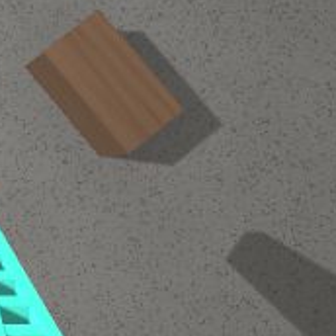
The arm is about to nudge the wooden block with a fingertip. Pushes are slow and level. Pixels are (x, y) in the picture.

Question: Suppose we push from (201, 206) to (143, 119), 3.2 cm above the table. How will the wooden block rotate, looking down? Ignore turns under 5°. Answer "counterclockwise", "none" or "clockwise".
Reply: none
